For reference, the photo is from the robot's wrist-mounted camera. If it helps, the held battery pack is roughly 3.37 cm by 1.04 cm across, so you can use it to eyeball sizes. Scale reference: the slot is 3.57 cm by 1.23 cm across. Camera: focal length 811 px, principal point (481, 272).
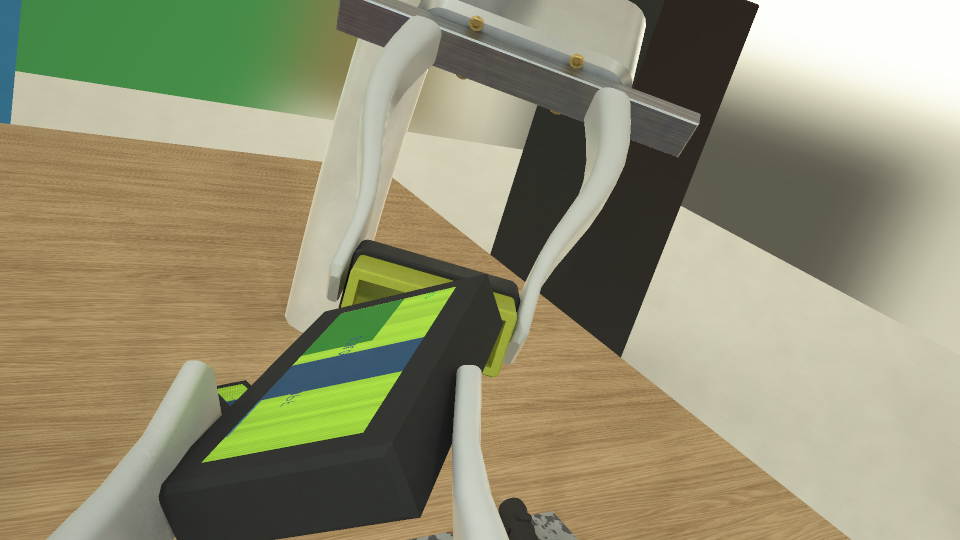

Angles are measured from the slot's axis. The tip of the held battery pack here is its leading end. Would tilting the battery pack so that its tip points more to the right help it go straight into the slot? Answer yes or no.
no
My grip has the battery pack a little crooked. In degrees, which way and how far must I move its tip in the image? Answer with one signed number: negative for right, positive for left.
11°
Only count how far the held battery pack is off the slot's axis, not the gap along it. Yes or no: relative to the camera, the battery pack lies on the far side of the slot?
No
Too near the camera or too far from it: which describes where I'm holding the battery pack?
Too near the camera.
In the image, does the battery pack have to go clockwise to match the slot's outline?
Yes.
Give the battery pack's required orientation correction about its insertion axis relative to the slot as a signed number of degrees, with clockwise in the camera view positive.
34°
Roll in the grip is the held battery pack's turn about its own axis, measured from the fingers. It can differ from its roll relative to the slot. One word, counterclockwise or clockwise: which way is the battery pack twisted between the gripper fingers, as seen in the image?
counterclockwise
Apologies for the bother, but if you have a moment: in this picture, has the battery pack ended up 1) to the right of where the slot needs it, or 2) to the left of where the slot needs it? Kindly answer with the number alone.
2
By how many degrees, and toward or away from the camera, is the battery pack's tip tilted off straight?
7 degrees, toward the camera.
